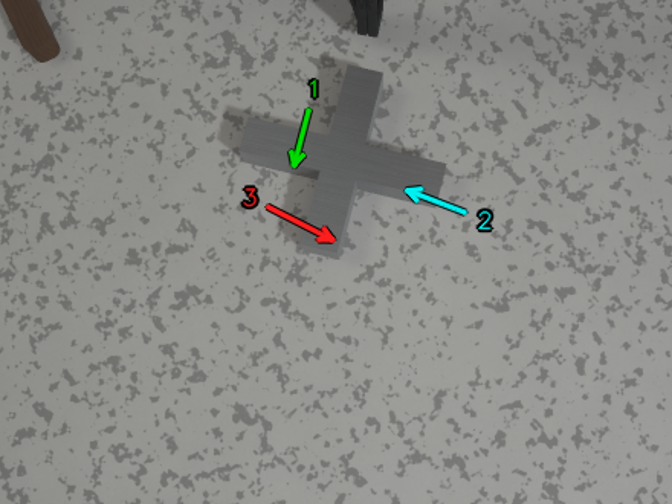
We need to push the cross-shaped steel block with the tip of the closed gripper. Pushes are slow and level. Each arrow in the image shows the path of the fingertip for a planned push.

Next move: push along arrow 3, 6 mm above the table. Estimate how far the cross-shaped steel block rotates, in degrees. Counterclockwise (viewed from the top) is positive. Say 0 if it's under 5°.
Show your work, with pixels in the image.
The push goes from [268, 207] to [332, 239].
In the image, it goes mostly right.
The center of mass is at [343, 163].
The push's line passes below the center of mass.
Pushing right, below the center of mass, turns it counterclockwise.
Answer: 20
